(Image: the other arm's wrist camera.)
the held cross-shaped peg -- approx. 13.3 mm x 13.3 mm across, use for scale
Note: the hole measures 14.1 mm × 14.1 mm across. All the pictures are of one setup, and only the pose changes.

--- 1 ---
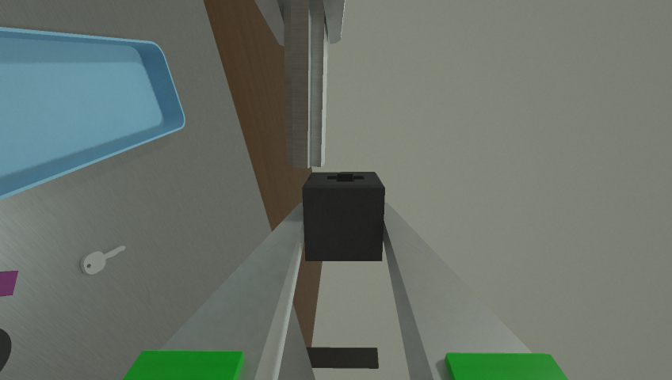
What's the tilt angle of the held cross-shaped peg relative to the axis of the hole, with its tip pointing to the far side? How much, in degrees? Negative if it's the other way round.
3.0
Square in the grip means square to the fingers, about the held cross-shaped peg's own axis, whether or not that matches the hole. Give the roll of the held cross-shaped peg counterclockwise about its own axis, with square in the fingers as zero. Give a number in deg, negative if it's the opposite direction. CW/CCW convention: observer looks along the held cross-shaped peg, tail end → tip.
-2.5
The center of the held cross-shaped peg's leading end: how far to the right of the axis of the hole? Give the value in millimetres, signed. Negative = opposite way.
-14.9
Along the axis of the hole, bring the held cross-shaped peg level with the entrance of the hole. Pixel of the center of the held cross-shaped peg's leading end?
[306, 177]

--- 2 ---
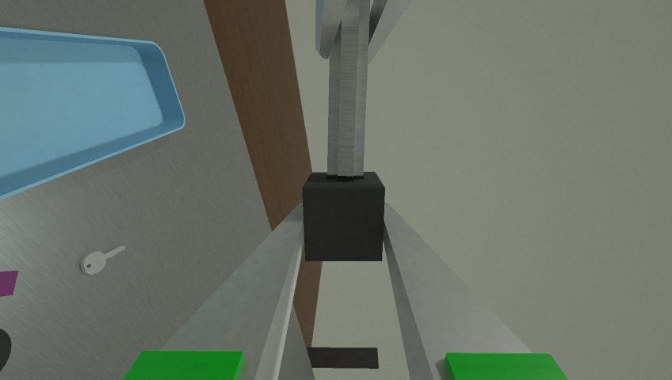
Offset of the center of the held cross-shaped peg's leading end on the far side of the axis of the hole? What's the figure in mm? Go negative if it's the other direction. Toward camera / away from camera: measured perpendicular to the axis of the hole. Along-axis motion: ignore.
-2.0
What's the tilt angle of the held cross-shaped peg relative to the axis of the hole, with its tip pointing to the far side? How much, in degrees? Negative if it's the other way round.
-6.7
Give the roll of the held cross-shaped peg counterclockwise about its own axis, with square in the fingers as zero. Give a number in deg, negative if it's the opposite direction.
-28.5
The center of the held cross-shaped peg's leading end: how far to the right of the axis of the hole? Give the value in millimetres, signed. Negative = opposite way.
0.0
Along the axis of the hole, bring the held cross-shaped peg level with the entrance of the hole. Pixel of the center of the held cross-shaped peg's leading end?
[344, 178]

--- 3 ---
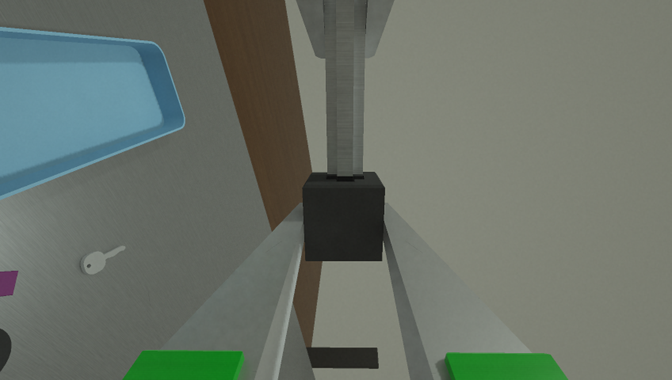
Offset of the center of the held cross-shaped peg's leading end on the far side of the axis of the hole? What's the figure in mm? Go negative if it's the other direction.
0.0
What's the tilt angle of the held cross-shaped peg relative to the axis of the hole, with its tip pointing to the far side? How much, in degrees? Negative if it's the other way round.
0.0
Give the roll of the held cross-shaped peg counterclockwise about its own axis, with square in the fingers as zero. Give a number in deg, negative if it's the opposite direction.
0.0
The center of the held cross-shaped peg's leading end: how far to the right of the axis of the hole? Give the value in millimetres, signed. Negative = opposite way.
0.0
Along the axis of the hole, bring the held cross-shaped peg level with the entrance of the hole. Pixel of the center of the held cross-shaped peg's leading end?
[345, 177]

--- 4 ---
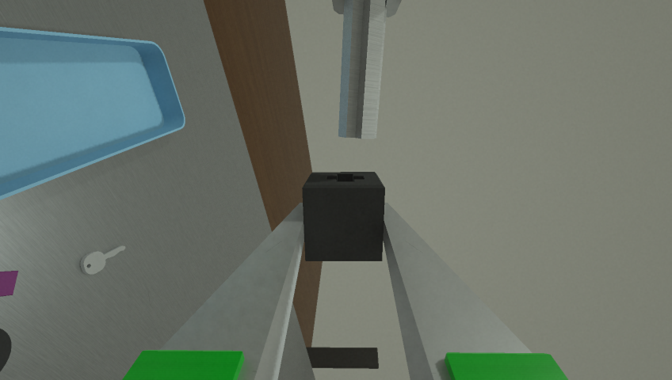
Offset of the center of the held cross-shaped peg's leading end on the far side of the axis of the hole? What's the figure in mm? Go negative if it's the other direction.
0.5
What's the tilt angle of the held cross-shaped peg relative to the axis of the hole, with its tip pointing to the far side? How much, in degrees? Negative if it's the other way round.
0.1
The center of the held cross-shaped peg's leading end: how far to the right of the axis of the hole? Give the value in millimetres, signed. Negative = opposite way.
4.6
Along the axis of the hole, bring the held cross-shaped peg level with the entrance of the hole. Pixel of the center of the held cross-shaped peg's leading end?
[356, 177]

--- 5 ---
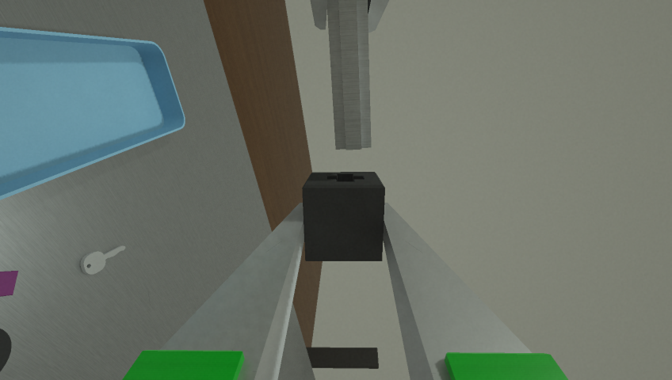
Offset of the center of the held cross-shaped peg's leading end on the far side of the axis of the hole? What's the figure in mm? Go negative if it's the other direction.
1.8
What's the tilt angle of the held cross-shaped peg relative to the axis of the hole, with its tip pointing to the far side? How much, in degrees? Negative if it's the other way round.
-0.2
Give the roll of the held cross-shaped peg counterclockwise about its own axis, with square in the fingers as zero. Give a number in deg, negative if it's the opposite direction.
-9.0
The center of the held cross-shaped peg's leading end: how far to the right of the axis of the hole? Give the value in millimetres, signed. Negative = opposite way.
3.1
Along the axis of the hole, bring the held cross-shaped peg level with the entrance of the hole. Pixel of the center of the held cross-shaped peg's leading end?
[352, 176]
